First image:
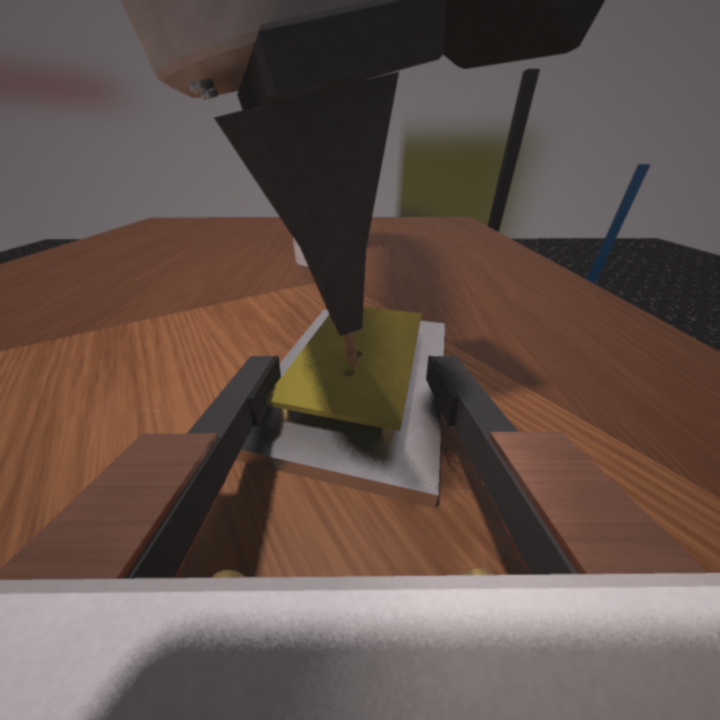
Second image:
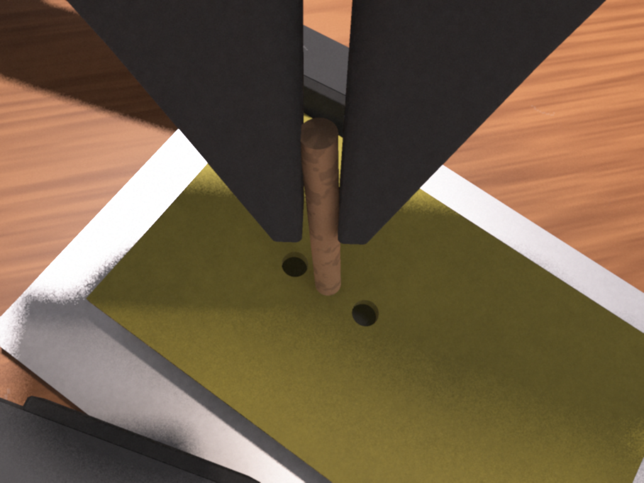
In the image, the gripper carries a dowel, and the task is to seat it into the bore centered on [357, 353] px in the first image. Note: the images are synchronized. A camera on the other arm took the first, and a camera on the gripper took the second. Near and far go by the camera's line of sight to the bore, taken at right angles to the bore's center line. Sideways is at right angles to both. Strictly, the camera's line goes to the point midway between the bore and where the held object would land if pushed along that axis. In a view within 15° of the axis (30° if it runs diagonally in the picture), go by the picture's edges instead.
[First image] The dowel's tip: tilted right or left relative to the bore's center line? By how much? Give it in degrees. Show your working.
Tip at [352, 362]
10 mm back along its center line: [350, 347]
If it were straight, that would be at [351, 345]
The difference has a component of 1.4 px left
At about 2.07 px/mm, that's 1.4 / 2.07 = 0.7 mm
Its top leans asin(0.7 / 10) = 4° that way, so its tip points right
Answer: 4° right
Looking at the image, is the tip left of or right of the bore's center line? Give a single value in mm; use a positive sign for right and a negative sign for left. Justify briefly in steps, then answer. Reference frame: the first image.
Tip at [352, 362], bore at [357, 353]
Gap along the axis ≈ 0.6 mm
Pushed straight in, it lands at [352, 363]
Its miss has a component of 5.5 px left
Scale that way ≈ 1.93 px/mm
Offset = 5.5 / 1.93 = 2.8 mm
Answer: -2.8
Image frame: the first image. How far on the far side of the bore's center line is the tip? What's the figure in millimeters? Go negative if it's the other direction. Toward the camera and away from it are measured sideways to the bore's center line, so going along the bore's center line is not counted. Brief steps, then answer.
The first image: tip at [352, 362], bore at [357, 353]
The second image: tip at [328, 283], bore at [365, 313]
Let g be the gap along the axis, d the offset away from the first image's camera, and s the offset to the right in the first image
s ≈ -2.8 mm
In the first image it looks -4.4 mm out along the axis: 0.83 g + 0.55 d + 0.01 s = -4.4
In the second image it looks -9.3 mm across the axis (right is positive): 0.97 d + 0.24 s = -9.3
Solving: g = 0.6 mm, d = -8.9 mm
Answer: -8.9
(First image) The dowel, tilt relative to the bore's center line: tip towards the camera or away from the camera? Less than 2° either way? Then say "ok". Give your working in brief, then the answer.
If it were straight, the dowel would be seen about 55° from end-on
It's seen about 46° from end-on
Its top leans 55 - 46 = 9° towards the camera, so its tip points away from the camera
Answer: Away
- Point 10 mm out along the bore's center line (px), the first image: [357, 337]
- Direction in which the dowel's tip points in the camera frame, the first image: [0.07, 0.72, 0.69]
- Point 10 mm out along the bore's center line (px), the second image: [374, 299]
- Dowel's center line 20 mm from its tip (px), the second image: [324, 235]
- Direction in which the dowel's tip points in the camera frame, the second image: [0.03, 0.47, 0.88]
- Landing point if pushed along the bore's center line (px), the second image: [327, 284]
